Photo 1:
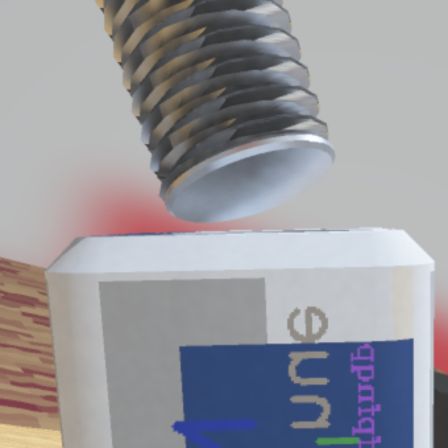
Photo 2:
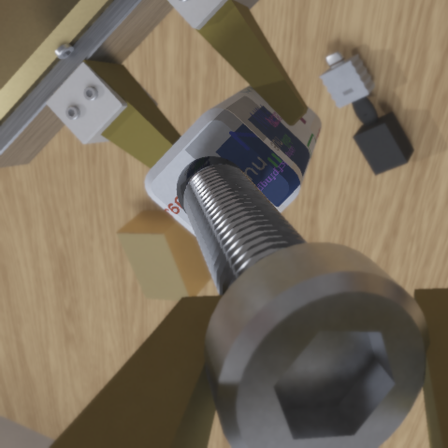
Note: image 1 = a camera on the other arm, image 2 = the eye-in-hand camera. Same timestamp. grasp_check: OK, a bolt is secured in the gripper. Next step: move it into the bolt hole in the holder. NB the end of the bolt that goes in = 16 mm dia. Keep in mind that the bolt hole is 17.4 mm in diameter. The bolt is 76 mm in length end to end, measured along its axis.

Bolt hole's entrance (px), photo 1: [271, 231]

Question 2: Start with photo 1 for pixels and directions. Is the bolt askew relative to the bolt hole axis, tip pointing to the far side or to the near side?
Near side

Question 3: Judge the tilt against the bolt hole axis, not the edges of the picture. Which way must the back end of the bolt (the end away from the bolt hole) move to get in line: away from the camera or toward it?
Toward it
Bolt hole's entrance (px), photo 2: [213, 192]
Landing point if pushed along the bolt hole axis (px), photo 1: [255, 231]
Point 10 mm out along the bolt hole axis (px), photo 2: [202, 206]
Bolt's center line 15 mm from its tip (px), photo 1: [199, 27]
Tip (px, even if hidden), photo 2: [219, 196]
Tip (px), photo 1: [253, 188]

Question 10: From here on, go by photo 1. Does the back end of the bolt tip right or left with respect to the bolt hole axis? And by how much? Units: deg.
Left, 16°
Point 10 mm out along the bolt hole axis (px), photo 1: [267, 108]
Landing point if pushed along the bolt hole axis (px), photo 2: [222, 191]

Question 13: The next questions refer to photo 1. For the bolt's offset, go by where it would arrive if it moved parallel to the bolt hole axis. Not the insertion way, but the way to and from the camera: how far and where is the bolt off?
1 mm too far from the camera

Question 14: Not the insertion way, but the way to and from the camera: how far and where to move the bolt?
1 mm closer to the camera
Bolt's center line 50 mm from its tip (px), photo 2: [275, 286]
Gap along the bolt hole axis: 4 mm

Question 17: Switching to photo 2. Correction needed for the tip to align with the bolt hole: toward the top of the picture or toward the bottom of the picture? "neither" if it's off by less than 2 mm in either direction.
neither

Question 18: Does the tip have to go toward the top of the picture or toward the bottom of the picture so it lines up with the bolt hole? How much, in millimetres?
0 mm

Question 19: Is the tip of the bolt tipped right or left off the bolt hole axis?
Left

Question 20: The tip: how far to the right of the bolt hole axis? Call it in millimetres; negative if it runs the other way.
2
